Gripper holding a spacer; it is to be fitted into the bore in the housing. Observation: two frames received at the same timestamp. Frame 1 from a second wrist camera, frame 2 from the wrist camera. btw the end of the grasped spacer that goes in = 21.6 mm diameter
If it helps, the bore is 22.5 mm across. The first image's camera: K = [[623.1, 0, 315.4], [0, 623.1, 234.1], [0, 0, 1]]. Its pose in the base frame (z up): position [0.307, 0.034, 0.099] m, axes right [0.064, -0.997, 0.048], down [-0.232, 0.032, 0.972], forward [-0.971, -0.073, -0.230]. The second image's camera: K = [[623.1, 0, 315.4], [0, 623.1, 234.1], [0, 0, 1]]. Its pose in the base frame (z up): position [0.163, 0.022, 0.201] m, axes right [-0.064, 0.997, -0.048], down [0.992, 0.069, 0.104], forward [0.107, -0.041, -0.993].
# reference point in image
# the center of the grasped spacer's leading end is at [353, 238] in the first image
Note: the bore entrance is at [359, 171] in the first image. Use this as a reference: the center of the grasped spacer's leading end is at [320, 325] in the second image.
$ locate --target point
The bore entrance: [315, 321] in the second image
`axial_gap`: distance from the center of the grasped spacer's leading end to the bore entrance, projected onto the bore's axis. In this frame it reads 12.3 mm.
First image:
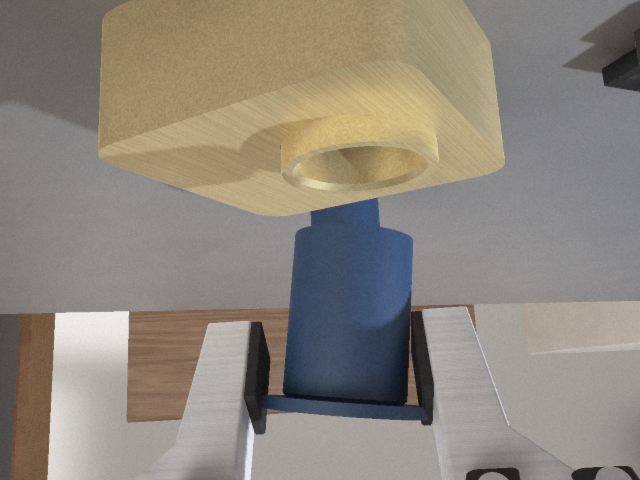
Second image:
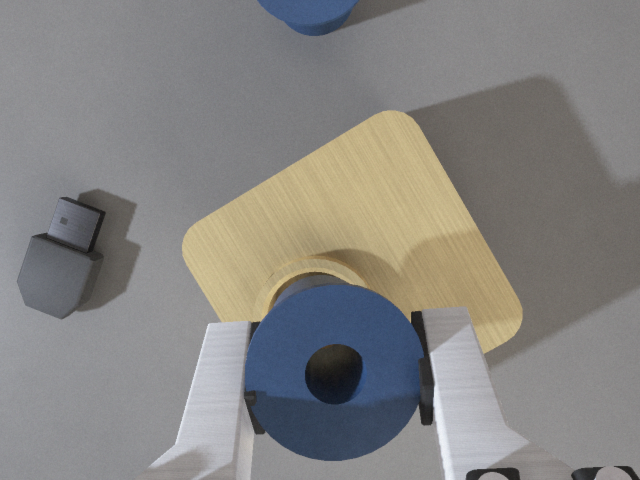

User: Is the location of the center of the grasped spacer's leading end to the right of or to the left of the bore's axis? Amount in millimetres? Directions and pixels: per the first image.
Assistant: left, 2 mm
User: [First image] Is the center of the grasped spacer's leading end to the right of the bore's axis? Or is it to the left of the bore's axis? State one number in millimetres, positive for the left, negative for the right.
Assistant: 2
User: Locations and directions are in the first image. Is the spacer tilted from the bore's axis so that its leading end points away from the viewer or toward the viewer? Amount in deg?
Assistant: away, 1 degree
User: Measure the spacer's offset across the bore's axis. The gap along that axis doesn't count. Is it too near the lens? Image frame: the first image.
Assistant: No
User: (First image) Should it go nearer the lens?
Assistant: Yes
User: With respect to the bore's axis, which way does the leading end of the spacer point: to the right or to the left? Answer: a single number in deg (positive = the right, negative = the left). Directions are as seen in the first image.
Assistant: 7
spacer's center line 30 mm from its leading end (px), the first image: [343, 408]
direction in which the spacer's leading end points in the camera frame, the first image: [0.07, -0.97, 0.23]
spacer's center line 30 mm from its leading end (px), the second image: [335, 372]
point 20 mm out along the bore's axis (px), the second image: [310, 345]
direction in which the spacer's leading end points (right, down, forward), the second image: [-0.07, -0.11, 0.99]
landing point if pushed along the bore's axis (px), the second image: [322, 312]
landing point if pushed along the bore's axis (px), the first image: [349, 175]
